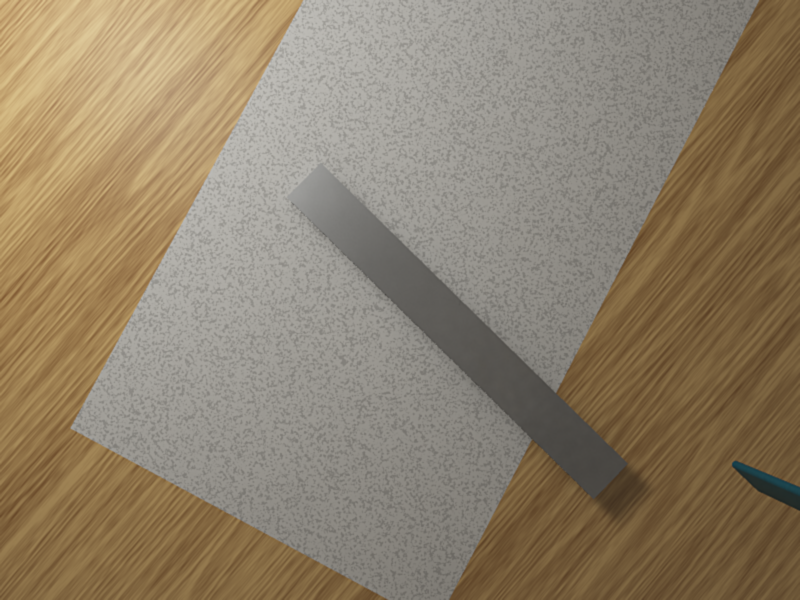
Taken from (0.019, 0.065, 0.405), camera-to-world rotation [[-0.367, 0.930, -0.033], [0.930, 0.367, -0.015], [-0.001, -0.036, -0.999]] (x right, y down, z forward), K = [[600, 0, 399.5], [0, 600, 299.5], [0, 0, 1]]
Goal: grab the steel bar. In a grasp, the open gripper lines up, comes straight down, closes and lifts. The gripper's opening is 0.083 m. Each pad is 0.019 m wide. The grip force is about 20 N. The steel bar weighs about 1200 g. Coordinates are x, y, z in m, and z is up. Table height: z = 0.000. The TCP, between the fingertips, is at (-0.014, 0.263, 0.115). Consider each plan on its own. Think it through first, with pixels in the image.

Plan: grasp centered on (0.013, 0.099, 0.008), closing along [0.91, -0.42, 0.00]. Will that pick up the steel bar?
Open fingertips: (406, 375) and (496, 288)
Their height above the table: 0.008 m
Way in: clear.
The fingers overlap it by 0.010 m from their tips.
Width at the pads: 0.031 m
Once gripped, the pads press on it head-on.
Weight: about 1200 g
Center of mass: (454, 329), 0.001 m horizontally from the middle of where it's gripped
The pads can hold that.
Answer: Yes.

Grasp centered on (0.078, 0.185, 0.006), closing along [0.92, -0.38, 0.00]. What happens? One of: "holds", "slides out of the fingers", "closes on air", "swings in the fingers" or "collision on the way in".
Open fingertips: (493, 517) and (579, 425)
Their height above the table: 0.006 m
Way in: a finger hits the steel bar at (596, 436).
Answer: collision on the way in

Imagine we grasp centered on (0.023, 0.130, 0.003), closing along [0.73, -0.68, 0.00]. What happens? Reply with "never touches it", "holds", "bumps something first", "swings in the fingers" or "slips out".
Open fingertips: (431, 389) and (543, 336)
Their height above the table: 0.003 m
Way in: clear.
The fingers overlap it by 0.015 m from their tips.
Width at the pads: 0.039 m
Once gripped, the pads press on it about 20° from head-on.
Weight: about 1200 g
Center of mass: (454, 329), 0.033 m horizontally from the middle of where it's gripped
That's more twist than the pads can resist.
Answer: swings in the fingers

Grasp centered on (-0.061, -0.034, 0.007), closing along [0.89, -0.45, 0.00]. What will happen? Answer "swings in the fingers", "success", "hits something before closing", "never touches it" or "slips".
Open fingertips: (258, 197) and (352, 116)
Their height above the table: 0.007 m
Way in: clear.
Between the pads: nothing. They close 0.003 m to the side of it.
Answer: never touches it

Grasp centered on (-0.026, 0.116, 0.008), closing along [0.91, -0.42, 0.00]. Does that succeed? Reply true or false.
Open fingertips: (451, 330) and (541, 243)
Their height above the table: 0.008 m
Way in: a finger hits the steel bar at (442, 322).
Answer: false
